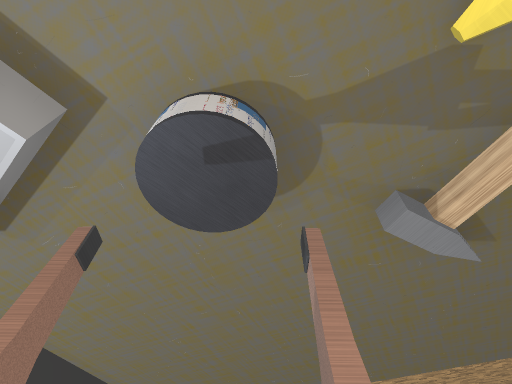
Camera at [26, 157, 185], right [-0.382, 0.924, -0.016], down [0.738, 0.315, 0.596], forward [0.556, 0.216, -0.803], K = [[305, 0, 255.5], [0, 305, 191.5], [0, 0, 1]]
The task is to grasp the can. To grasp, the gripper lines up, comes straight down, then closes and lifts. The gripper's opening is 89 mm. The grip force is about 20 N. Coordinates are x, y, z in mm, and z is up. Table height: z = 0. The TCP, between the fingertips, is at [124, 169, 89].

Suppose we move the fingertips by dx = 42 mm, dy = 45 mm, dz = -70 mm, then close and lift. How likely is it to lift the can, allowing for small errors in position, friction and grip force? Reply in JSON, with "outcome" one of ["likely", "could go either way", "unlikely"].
{"outcome": "unlikely"}

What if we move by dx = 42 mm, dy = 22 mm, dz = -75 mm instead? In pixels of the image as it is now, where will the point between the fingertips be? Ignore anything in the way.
[229, 207]

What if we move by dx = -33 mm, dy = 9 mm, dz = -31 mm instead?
[249, 146]

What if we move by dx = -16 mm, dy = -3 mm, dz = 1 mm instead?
[202, 207]
